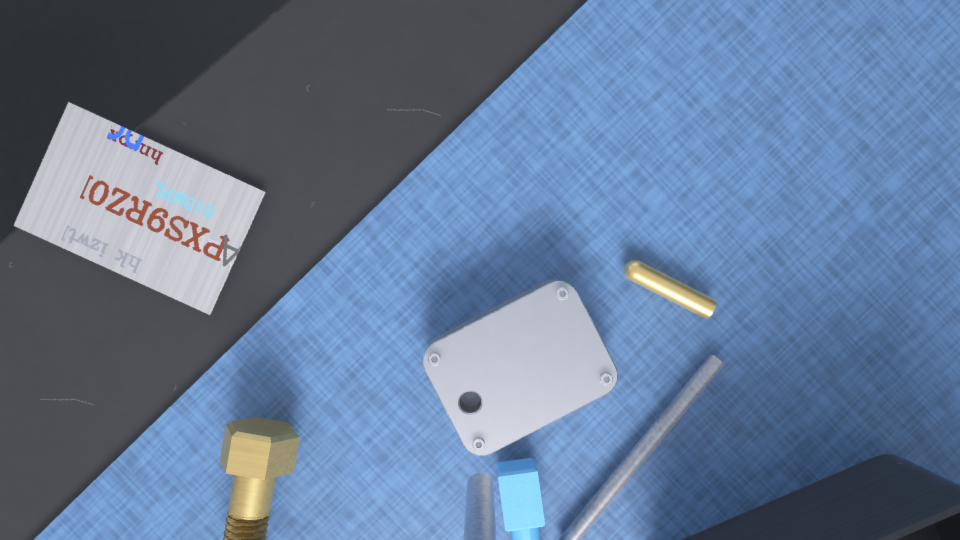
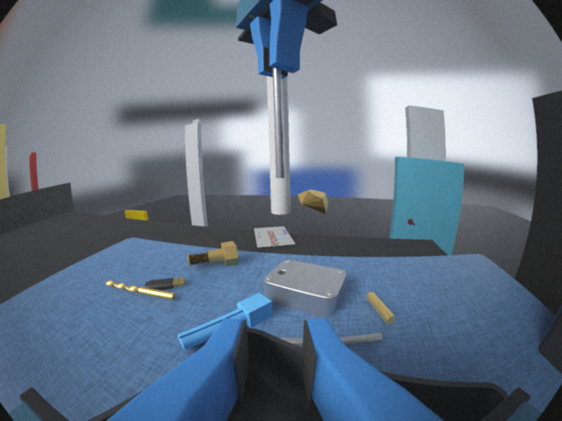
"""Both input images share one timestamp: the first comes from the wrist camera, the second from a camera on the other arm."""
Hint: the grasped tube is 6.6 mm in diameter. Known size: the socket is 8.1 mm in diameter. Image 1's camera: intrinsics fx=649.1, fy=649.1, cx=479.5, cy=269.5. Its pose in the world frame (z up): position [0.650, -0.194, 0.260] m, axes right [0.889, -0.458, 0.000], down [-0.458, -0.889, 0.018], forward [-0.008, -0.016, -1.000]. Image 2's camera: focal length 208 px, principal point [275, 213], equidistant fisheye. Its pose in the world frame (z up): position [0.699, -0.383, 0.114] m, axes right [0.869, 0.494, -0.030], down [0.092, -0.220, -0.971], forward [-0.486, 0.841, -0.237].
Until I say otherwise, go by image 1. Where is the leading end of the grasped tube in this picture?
[480, 486]

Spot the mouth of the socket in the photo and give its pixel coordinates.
[470, 402]

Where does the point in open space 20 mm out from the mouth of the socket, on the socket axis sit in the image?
[469, 415]

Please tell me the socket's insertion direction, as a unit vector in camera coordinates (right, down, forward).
[0.00, -0.02, 1.00]

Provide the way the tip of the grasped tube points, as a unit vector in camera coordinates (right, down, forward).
[0.00, -0.02, 1.00]

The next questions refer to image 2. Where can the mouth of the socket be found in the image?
[281, 272]

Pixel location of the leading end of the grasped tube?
[280, 177]

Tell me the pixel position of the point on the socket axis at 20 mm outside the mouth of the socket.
[281, 251]

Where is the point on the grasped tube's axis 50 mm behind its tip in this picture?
[278, 113]

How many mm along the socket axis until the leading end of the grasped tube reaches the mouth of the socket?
82.6 mm

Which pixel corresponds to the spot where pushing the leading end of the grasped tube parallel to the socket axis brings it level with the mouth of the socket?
[282, 274]

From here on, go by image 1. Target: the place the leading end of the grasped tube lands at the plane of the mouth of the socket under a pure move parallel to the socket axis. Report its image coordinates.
[480, 408]

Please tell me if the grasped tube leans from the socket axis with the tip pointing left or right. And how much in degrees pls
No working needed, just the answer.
0°

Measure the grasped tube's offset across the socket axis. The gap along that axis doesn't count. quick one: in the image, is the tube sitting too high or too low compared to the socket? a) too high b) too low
b

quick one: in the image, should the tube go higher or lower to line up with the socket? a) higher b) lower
a
